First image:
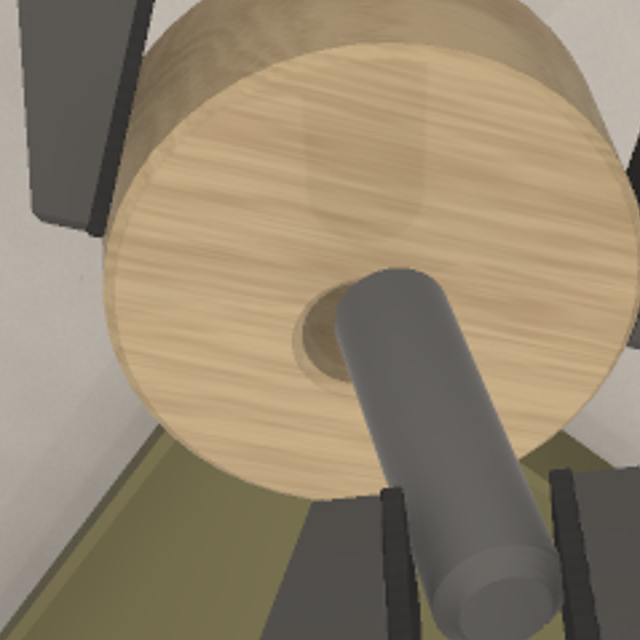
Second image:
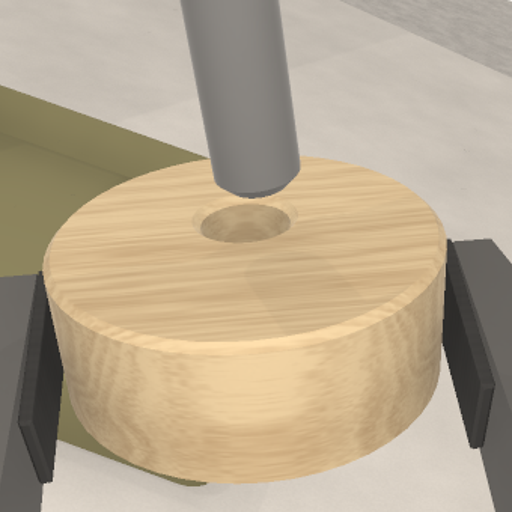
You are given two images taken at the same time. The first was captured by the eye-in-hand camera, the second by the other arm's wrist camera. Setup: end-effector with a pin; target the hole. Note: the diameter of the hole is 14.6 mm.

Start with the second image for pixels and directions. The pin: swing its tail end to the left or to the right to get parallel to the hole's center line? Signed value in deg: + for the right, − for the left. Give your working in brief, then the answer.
Tip at [259, 183]
20 mm back along its center line: [237, 48]
If it were straight, that would be at [249, 45]
The difference has a component of 12.4 px to the left
At about 7.53 px/mm, that's 12.4 / 7.53 = 1.6 mm
Its tail end leans asin(1.6 / 20) = 5° that way, so its tip points to the right
Answer: 5
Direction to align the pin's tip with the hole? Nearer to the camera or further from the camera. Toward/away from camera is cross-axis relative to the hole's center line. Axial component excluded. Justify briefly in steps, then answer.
The second image: tip at [259, 183], hole at [244, 217]
The first image: tip at [388, 307], hole at [365, 339]
Let g be the gap along the axis, d the offset away from the second image's camera, and s the offset to the right in the second image
s ≈ 2.6 mm
In the second image it looks 4.6 mm out along the axis: 0.89 g + 0.45 d = 4.6
In the first image it looks 3.1 mm across the axis (right is positive): -0.46 d - 0.89 s = 3.1
Solving: g = 11.1 mm, d = -11.8 mm
Answer: further
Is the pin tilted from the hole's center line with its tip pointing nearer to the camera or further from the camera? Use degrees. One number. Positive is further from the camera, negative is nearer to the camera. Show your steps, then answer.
If it were straight, the pin would be seen about 65° from end-on
It's seen about 63° from end-on
Its tail end leans 65 - 63 = 2° nearer to the camera, so its tip points further from the camera
Answer: 2
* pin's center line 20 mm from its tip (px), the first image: [430, 417]
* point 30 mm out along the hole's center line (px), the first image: [398, 504]
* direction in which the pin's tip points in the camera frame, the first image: [-0.27, -0.67, 0.69]
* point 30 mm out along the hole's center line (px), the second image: [229, 29]
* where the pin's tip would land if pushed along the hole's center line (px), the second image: [263, 251]
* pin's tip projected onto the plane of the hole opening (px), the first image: [375, 251]
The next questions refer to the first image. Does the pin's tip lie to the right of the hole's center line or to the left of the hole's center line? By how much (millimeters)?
3.2 mm right
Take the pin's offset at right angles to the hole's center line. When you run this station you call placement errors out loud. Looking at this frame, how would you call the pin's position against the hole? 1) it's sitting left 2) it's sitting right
2
